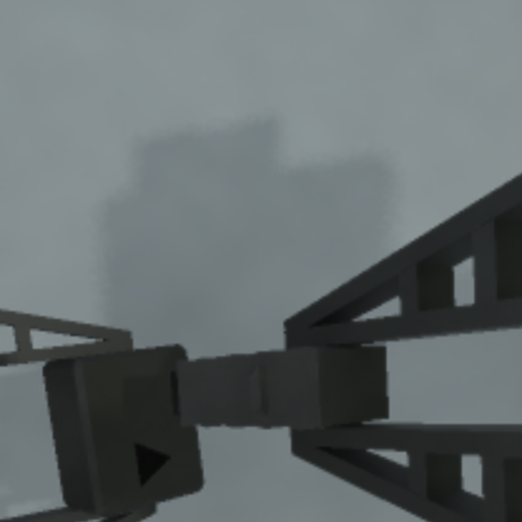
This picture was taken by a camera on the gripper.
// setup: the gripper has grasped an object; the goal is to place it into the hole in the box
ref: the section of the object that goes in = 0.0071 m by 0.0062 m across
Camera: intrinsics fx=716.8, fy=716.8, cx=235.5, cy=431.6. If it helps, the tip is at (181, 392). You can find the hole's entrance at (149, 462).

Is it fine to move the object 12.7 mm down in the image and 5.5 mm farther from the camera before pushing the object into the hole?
Not yet. Twist the object 4.6° counterclockwise, as seen from its rear end. Then make that move, and guide it straight in.
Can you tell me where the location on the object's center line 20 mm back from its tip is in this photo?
(256, 389)
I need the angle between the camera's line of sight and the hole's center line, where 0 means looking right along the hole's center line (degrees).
29.7
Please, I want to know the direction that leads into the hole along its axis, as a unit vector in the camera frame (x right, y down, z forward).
[-0.59, -0.03, 0.81]
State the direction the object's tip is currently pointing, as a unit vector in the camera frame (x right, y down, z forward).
[-0.60, -0.02, 0.80]
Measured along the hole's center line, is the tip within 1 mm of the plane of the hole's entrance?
no
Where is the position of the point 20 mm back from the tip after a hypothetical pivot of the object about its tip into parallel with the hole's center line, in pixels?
(256, 390)
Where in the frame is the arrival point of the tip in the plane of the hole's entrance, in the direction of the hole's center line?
(127, 393)
